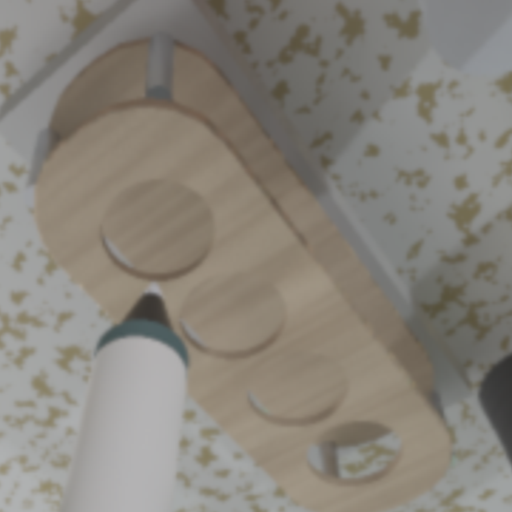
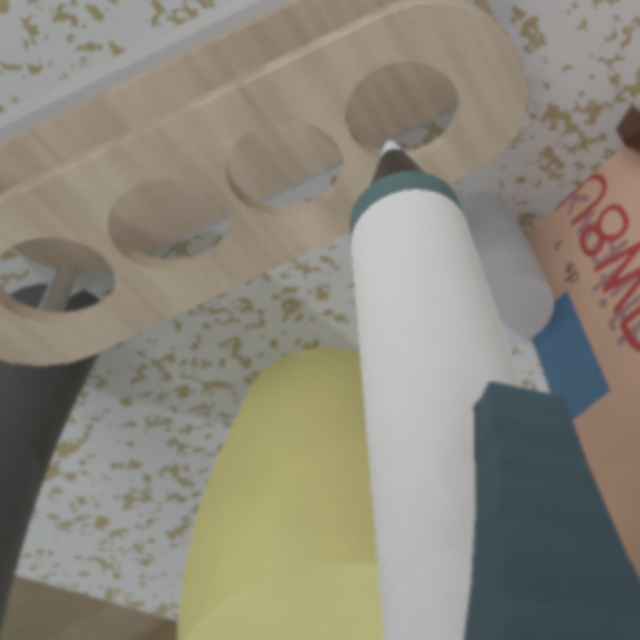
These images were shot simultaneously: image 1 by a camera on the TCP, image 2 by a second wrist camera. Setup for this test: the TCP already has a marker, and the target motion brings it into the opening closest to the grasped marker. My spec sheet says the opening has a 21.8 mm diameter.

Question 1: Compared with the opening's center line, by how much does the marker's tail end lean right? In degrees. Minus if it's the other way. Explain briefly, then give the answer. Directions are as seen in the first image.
Leading end at [154, 286]
50 mm back along its center line: [120, 484]
If it were straight, that would be at [143, 484]
The difference has a component of 23.4 px left
At about 6.72 px/mm, that's 23.4 / 6.72 = 3.5 mm
Its tail end leans asin(3.5 / 50) = 4° that way, so its leading end points right
Answer: -4
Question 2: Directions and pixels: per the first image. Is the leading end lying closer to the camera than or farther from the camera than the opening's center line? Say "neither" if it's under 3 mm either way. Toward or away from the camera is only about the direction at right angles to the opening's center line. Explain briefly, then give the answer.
The first image: leading end at [154, 286], opening at [157, 232]
The second image: leading end at [390, 144], opening at [403, 112]
Let g be the gap along the axis, d the offset away from the first image's camera, and s the offset to the right in the first image
s ≈ -0.1 mm
In the first image it looks 9.5 mm out along the axis: 0.53 g + 0.85 d = 9.5
In the second image it looks 4.8 mm out along the axis: 0.54 g - 0.36 d + 0.76 s = 4.8
Solving: g = 11.6 mm, d = 3.9 mm
Answer: Farther
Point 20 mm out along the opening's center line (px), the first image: [154, 295]
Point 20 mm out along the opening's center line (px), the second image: [418, 178]
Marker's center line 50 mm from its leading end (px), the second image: [442, 394]
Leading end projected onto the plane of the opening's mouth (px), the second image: [384, 109]
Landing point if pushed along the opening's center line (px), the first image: [156, 250]
